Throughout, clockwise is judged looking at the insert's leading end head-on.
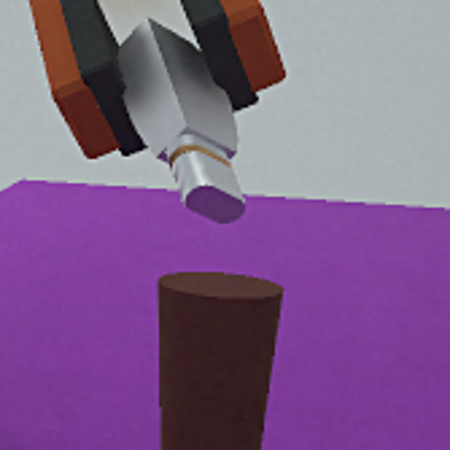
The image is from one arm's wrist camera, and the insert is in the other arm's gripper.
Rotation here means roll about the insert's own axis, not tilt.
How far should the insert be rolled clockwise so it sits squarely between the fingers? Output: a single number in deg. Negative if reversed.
30
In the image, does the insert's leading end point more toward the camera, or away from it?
Toward
